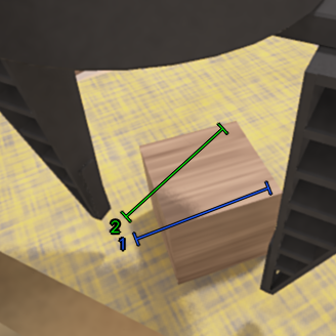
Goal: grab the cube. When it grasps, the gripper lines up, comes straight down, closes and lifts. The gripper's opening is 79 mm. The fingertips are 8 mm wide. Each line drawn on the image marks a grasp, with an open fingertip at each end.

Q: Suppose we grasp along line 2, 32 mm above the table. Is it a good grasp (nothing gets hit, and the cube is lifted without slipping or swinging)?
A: No.
